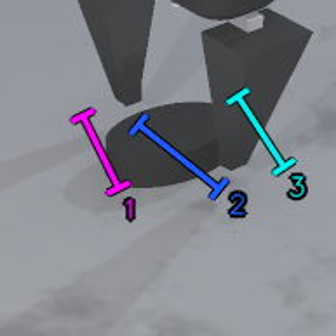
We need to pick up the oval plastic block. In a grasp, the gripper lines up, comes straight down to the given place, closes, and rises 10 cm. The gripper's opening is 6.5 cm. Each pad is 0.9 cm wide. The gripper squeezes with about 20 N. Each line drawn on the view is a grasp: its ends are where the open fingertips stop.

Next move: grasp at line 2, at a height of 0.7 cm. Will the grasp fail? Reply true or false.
false
